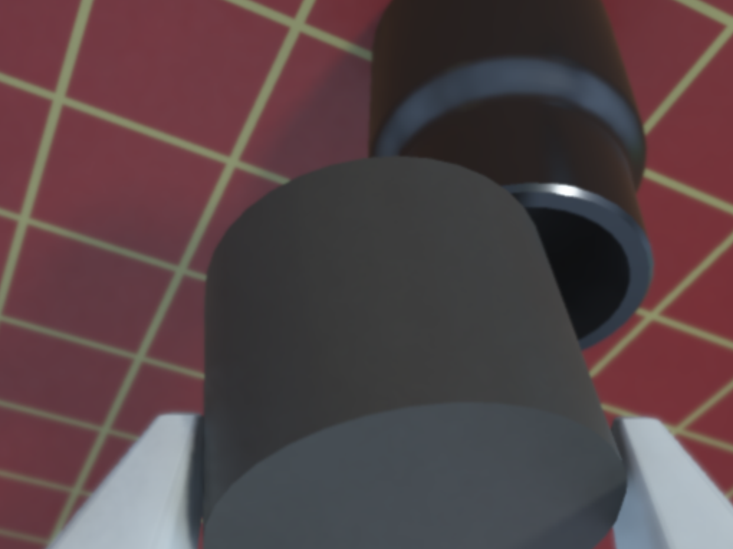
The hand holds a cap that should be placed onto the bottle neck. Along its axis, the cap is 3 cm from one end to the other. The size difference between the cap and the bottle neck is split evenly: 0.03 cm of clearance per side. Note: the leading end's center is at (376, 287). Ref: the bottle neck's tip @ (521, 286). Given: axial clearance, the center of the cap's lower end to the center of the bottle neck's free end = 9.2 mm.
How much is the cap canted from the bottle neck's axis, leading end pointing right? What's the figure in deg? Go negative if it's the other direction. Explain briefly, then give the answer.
Leading end at (376, 287)
30 mm back along its center line: (418, 529)
If it were straight, that would be at (370, 532)
The difference has a component of 47.9 px right
At about 11.16 px/mm, that's 47.9 / 11.16 = 4.3 mm
Its rear end leans asin(4.3 / 30) = 8° that way, so its leading end points left
So: -8

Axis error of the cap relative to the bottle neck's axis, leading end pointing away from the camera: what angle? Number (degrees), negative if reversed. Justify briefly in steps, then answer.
If it were straight, the cap would be seen about 47° from end-on
It's seen about 47° from end-on
Its rear end leans 47 - 47 = 0°
So: 0

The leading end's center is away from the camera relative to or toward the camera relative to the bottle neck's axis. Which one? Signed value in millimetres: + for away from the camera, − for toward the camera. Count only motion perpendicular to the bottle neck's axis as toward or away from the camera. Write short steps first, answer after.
Leading end at (376, 287), bottle neck at (521, 286)
Gap along the axis ≈ 9.2 mm
Pushed straight on, it lands at (377, 231)
Its miss has a component of 63.4 px toward the camera
Scale that way ≈ 5.73 px/mm
Offset = 63.4 / 5.73 = 11.1 mm
So: -11.1

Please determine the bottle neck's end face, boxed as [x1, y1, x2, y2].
[396, 191, 648, 365]

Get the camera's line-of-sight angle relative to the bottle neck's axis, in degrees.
47°

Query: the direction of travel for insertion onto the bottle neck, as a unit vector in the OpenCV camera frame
[0.00, -0.69, 0.72]

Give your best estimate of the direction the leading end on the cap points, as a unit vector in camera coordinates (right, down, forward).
[-0.14, -0.69, 0.71]

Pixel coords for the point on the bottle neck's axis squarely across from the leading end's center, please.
(528, 342)
